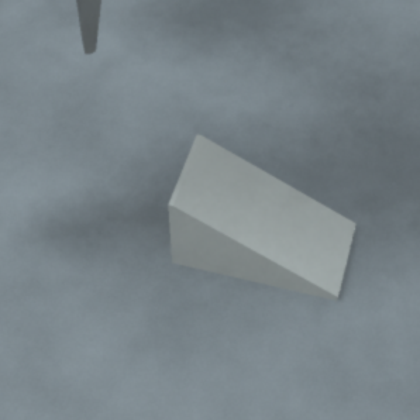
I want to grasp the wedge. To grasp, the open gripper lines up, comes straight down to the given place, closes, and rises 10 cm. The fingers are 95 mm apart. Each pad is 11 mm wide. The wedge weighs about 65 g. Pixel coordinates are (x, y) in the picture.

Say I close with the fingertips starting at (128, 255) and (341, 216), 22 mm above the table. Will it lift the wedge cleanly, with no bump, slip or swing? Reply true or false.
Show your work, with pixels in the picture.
Way in: clear.
The fingers overlap it by 17 mm from their tips.
They meet a corner or a slope.
That's too steep for friction to hold.
Answer: false
